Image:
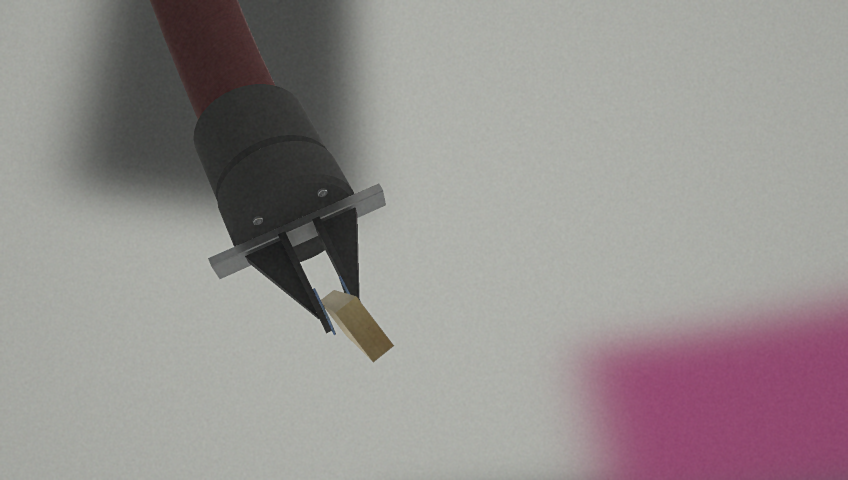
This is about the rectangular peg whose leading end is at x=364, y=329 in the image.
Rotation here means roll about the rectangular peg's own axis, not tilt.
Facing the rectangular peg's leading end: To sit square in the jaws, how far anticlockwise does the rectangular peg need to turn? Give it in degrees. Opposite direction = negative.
-13
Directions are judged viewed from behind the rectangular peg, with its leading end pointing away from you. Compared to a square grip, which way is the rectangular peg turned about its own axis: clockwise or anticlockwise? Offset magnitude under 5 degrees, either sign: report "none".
Clockwise
